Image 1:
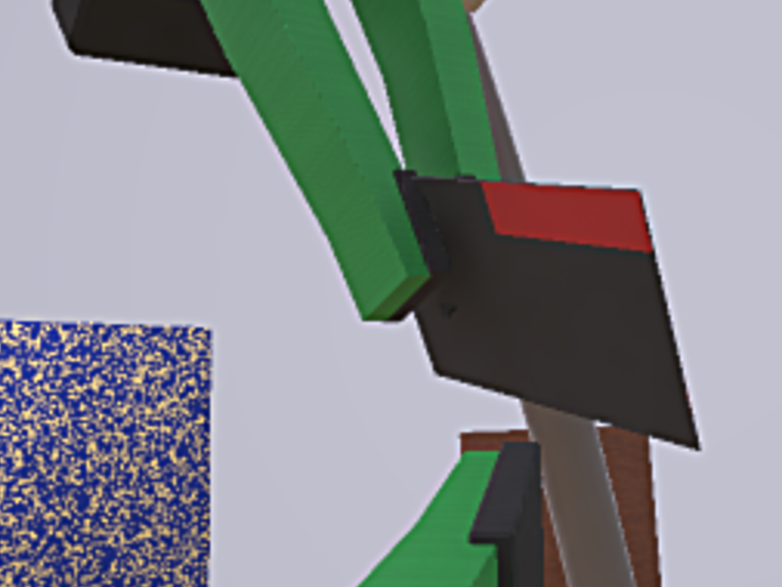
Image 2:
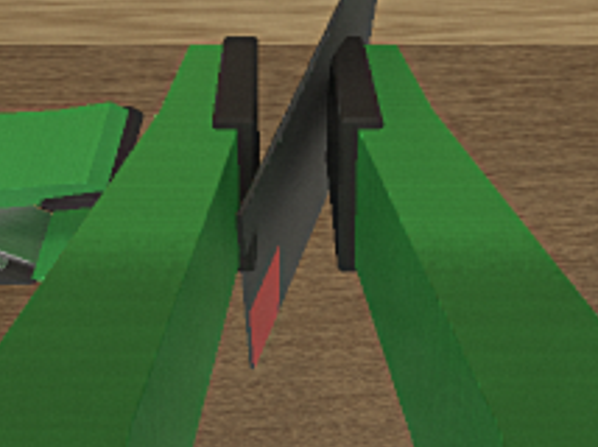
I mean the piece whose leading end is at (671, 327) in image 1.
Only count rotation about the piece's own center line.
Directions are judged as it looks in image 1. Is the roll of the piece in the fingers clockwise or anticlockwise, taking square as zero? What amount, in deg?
Anticlockwise, 25 degrees
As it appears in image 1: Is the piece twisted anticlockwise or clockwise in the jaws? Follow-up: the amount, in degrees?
Anticlockwise, 25 degrees
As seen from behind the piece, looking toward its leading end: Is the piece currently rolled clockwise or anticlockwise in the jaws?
Clockwise
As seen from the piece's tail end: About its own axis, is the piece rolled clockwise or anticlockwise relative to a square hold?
Clockwise
